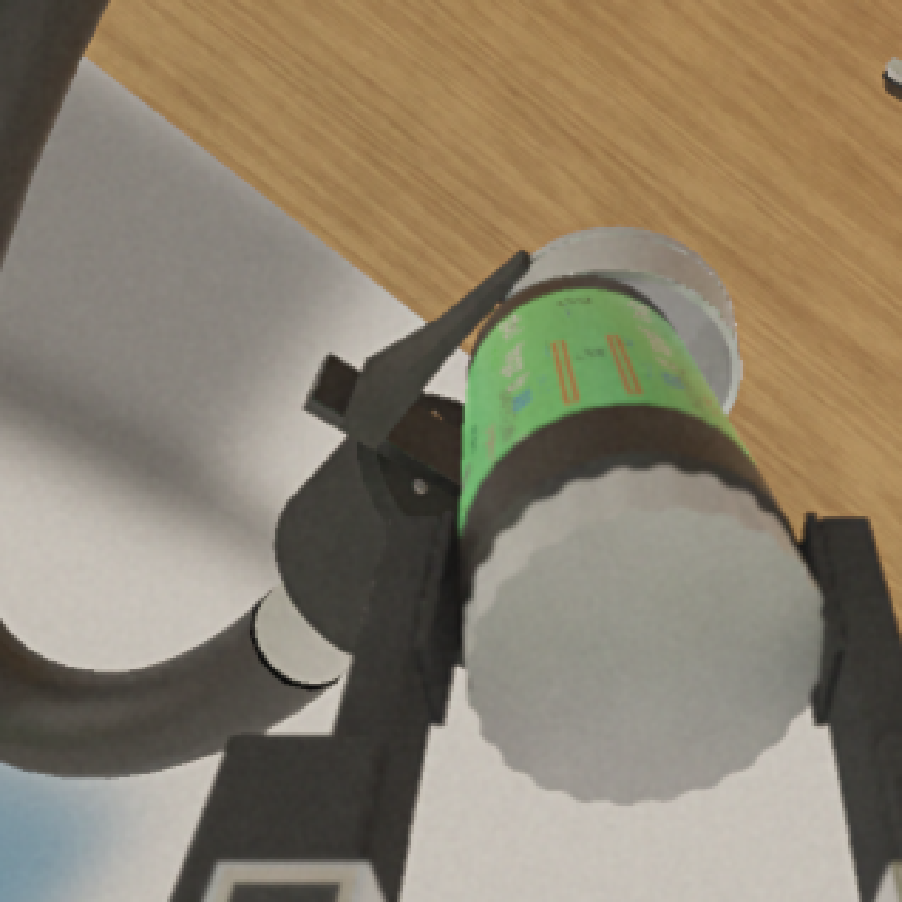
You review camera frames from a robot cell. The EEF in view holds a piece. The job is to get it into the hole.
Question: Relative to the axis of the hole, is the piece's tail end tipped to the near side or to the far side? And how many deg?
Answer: 16° to the near side
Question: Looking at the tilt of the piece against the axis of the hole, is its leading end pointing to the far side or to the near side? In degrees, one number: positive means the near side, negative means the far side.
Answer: -16
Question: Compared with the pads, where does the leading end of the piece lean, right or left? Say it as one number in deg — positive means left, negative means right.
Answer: +9
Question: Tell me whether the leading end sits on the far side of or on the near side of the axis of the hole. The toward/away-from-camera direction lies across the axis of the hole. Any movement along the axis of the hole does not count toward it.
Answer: near side
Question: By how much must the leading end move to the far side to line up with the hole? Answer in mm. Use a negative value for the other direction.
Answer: +7.0
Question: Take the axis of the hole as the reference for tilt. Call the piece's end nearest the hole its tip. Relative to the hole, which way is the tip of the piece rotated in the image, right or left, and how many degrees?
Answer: Left, 8 degrees
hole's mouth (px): (615, 377)
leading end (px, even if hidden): (576, 377)
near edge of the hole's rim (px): (621, 277)
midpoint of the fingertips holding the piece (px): (629, 553)
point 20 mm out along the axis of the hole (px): (614, 425)
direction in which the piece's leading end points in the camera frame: [-0.15, -0.38, 0.91]
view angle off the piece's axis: 23°
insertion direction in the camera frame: [0.00, -0.63, 0.78]
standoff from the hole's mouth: 9.7 mm
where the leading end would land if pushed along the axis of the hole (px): (578, 355)
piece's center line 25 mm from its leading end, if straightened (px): (571, 441)
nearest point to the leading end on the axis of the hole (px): (615, 400)
